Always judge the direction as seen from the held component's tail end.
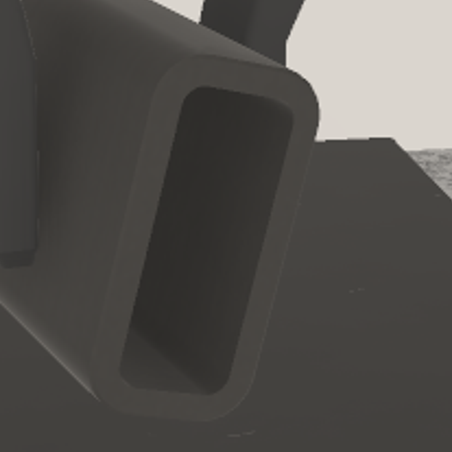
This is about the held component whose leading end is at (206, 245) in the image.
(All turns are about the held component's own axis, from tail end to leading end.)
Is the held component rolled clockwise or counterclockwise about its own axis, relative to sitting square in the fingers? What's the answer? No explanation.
Counterclockwise
